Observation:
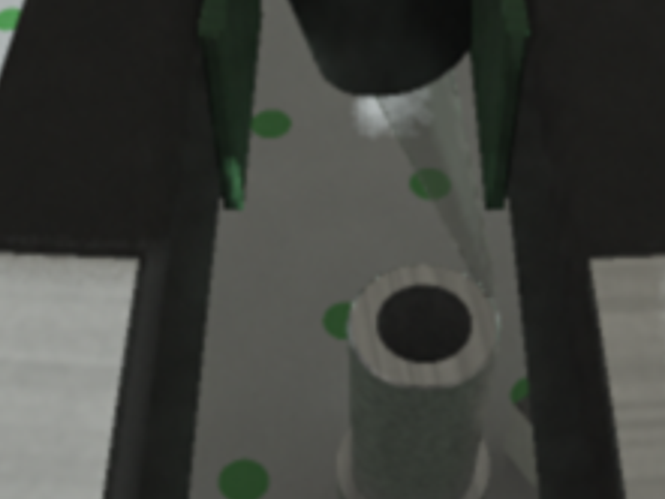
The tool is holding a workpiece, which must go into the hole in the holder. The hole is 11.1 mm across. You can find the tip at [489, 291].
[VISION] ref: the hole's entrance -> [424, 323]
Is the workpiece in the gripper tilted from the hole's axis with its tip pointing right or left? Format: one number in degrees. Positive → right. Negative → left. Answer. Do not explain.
16
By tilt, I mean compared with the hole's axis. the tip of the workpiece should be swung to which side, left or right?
left
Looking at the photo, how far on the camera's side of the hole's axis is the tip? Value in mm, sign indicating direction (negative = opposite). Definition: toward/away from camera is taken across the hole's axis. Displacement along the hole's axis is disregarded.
3.3
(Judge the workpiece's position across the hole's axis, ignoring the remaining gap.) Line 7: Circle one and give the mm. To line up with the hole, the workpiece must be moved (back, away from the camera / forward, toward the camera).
Back, away from the camera, 3.3 mm
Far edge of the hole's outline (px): [429, 284]
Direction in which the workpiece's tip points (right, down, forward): [0.28, 0.74, 0.61]
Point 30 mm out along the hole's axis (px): [436, 149]
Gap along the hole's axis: 12.2 mm
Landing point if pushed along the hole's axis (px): [480, 353]
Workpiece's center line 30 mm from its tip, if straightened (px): [518, 88]
